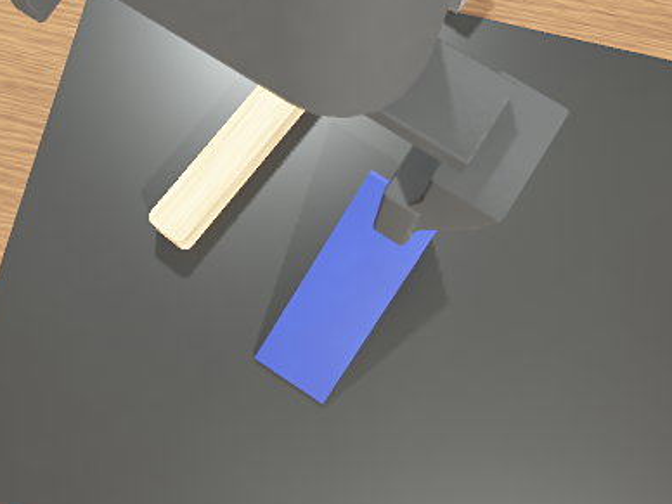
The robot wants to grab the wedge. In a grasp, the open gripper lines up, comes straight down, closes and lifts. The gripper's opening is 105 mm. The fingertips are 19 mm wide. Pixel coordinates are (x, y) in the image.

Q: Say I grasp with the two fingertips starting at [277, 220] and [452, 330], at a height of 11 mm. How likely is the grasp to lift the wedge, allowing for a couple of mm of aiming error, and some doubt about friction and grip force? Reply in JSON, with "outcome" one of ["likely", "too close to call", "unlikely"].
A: {"outcome": "likely"}
